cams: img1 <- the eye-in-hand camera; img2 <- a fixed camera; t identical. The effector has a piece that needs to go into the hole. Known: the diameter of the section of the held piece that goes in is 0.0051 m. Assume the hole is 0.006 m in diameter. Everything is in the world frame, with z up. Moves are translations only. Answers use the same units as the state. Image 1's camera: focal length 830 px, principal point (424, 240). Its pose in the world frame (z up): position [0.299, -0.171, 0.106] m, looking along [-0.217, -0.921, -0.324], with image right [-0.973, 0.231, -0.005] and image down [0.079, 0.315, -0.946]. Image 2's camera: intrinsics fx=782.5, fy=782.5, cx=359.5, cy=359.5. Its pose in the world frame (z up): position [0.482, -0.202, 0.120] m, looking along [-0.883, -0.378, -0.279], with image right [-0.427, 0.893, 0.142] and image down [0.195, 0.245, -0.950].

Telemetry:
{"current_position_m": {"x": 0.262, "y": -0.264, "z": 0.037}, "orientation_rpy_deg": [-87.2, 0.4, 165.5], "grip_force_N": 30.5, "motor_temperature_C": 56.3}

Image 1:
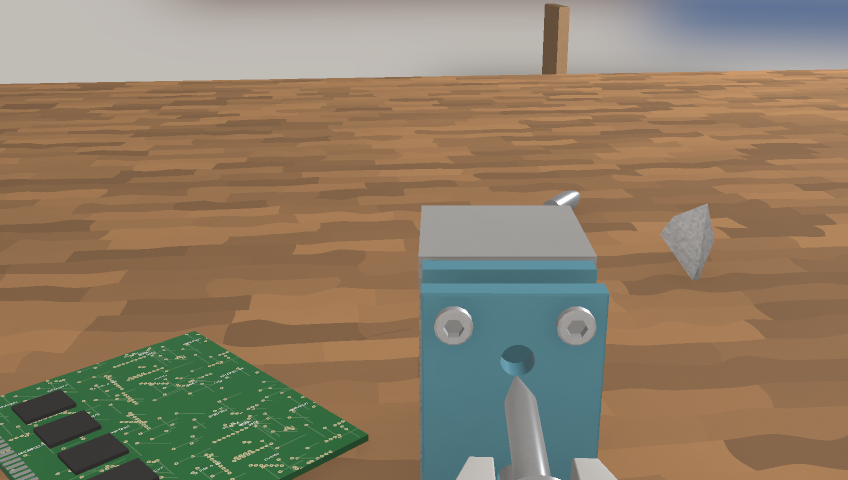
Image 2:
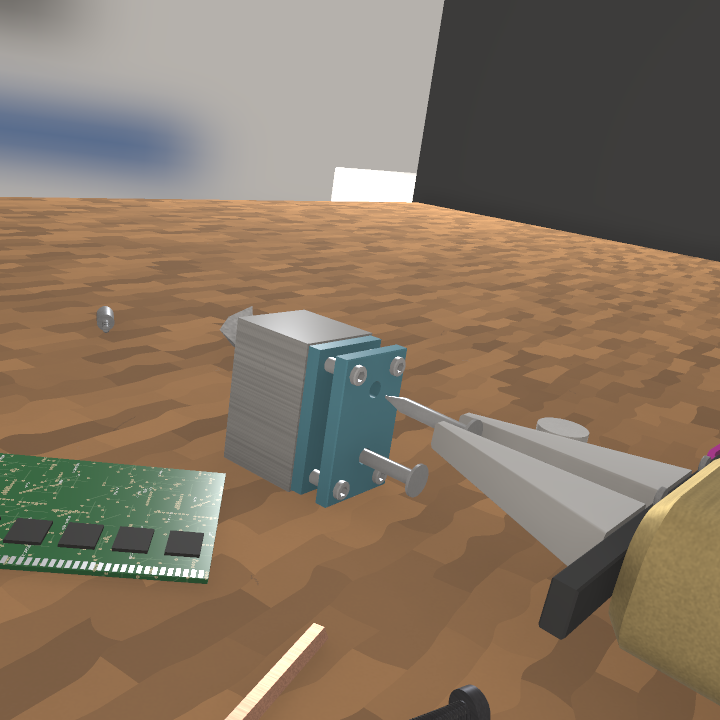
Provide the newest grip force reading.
30.5 N
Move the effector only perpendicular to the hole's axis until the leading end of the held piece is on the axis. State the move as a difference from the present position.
{"x": -0.001, "y": 0.000, "z": 0.001}
